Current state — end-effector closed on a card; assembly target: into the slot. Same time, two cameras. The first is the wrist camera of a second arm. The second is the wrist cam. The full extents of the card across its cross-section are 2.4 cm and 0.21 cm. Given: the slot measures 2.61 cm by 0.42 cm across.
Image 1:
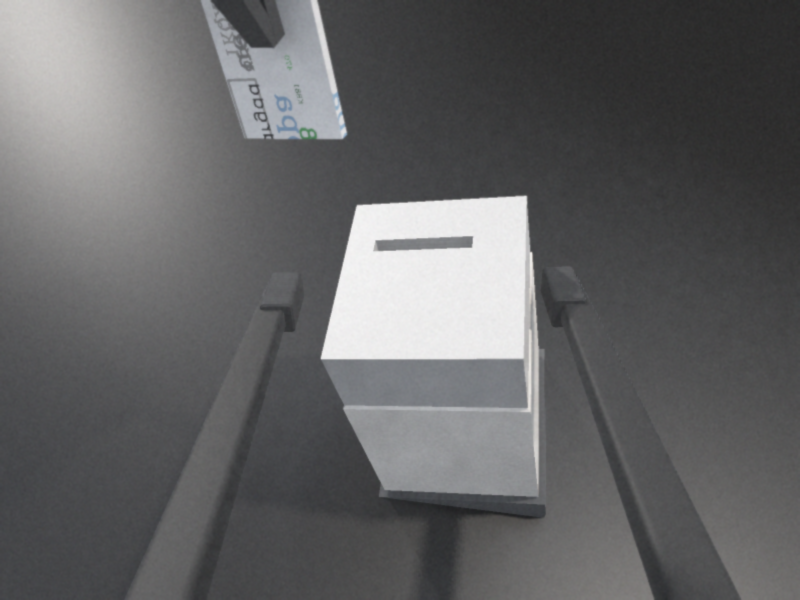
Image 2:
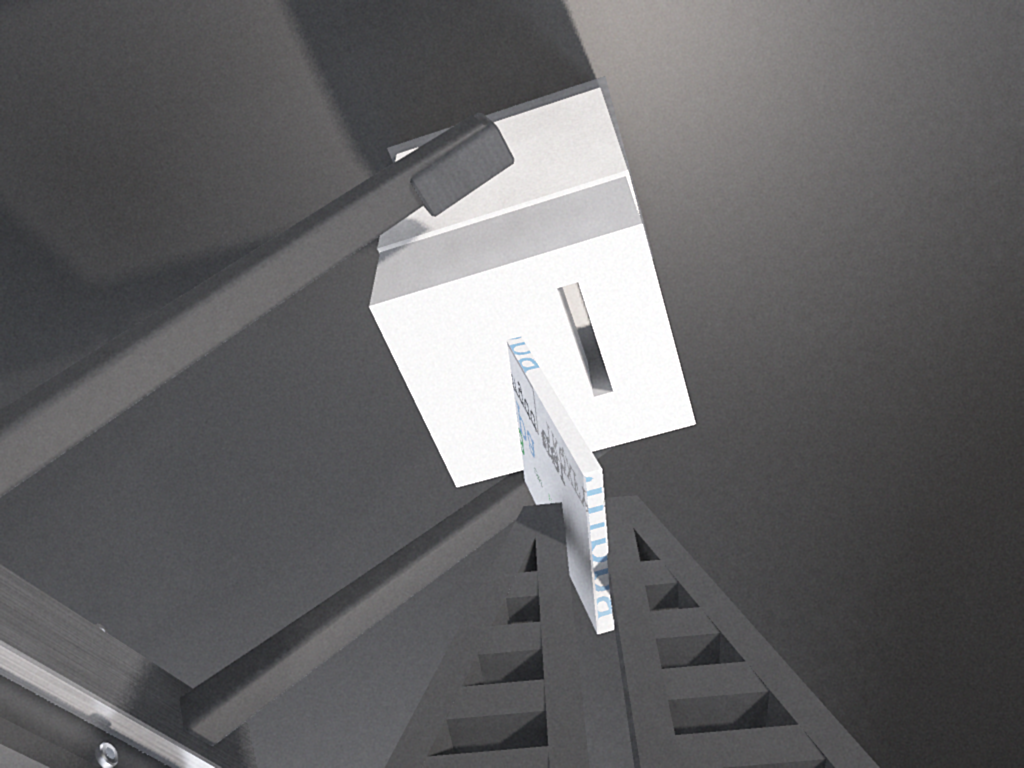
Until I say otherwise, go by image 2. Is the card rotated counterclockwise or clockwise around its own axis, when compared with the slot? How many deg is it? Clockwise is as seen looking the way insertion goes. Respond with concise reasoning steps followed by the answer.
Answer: Across its leading end, its midline runs from [515, 412] to [530, 409]
Matched to the slot, that would run from [516, 414] to [529, 408]
So it's rolled about 12° clockwise
=> Clockwise, 12 degrees
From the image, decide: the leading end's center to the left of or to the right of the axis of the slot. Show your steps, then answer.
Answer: Leading end at [522, 411], slot at [586, 342]
Gap along the axis ≈ 42.5 mm
Pushed straight in, it lands at [514, 268]
Its miss has a component of 62.5 px left
Scale that way ≈ 5.44 px/mm
Offset = 62.5 / 5.44 = 11.5 mm
=> Left
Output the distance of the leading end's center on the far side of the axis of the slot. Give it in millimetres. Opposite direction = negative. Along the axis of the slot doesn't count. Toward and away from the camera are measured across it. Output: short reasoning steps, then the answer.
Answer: Image 2: leading end at [522, 411], slot at [586, 342]
Image 1: leading end at [294, 137], slot at [422, 243]
Let g be the gap along the axis, d the offset away from image 2's camera, and s the offset to the right in image 2
s ≈ -11.5 mm
In image 2 it looks 8.1 mm out along the axis: 0.55 g + 0.83 d + 0.05 s = 8.1
In image 1 it looks 28.2 mm out along the axis: 0.7 g - 0.32 d + 0.64 s = 28.2
Solving: g = 42.7 mm, d = -17.8 mm
=> -17.8
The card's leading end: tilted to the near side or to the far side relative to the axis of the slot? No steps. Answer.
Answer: Far side
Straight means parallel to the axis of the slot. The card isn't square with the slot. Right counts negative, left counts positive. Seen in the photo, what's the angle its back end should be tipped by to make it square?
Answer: 14°
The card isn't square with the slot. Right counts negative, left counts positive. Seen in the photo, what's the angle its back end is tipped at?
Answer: -14°
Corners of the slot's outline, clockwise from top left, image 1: [375, 240], [473, 235], [472, 247], [372, 251]
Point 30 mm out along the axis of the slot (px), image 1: [400, 152]
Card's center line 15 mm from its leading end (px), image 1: [275, 65]
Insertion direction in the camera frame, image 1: [0.19, 0.62, 0.76]
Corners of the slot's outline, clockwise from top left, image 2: [556, 288], [578, 281], [614, 391], [593, 397]
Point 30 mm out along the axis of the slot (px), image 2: [603, 441]
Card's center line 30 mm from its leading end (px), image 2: [594, 546]
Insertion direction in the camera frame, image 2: [-0.03, -0.58, 0.82]
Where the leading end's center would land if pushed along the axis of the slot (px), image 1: [345, 269]
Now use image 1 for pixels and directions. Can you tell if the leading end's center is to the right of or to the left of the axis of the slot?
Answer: Left
